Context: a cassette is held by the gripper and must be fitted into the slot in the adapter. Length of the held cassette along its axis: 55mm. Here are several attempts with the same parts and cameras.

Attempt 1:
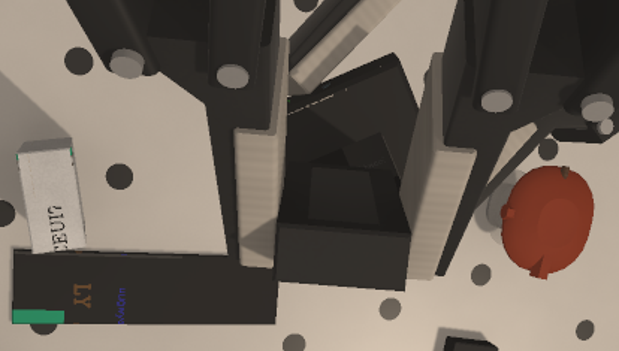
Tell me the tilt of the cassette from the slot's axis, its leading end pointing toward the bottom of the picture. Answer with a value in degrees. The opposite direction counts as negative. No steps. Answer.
0
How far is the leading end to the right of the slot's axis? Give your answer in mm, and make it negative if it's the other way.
0
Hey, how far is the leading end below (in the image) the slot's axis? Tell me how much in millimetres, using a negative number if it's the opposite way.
0
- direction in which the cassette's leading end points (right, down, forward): [-0.03, -0.30, 0.95]

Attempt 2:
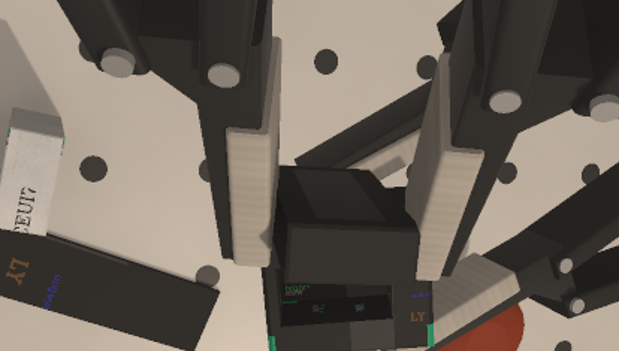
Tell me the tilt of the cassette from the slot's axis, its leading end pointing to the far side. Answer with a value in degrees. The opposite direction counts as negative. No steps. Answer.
0
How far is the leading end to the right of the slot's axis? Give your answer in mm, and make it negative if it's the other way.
-3
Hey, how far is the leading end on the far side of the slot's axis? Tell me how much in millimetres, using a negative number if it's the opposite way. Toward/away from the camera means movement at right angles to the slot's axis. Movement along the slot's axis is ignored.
-29
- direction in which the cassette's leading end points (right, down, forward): [-0.17, -0.29, 0.94]

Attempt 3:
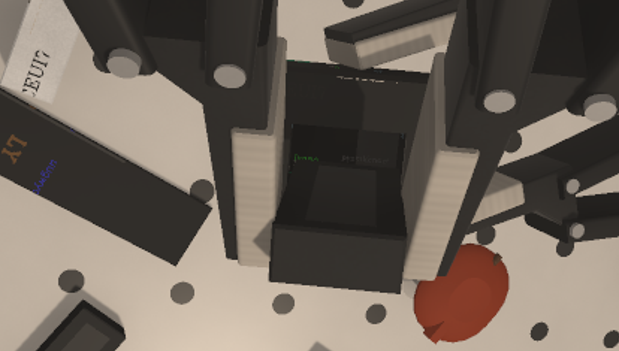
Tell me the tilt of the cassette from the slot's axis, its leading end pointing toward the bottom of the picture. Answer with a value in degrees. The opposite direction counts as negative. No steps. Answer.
-2
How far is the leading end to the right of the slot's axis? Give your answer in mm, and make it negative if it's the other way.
0
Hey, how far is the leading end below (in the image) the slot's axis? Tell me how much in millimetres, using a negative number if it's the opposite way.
4
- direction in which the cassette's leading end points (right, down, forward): [0.02, -0.32, 0.95]

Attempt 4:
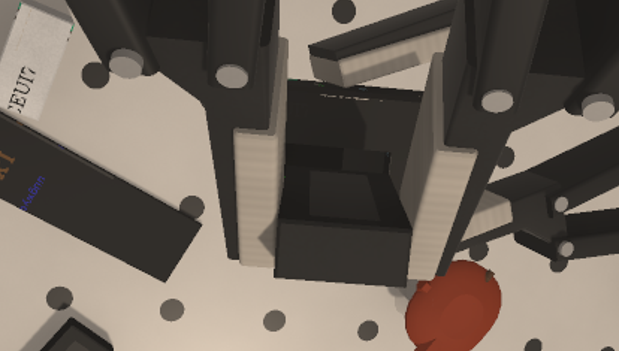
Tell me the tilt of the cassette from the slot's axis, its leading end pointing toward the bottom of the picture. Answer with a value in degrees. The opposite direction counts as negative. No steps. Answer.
0
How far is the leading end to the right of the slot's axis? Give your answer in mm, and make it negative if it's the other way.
1
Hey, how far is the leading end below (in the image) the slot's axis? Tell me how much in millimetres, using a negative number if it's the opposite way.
2
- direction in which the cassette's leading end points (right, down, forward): [-0.05, -0.27, 0.96]
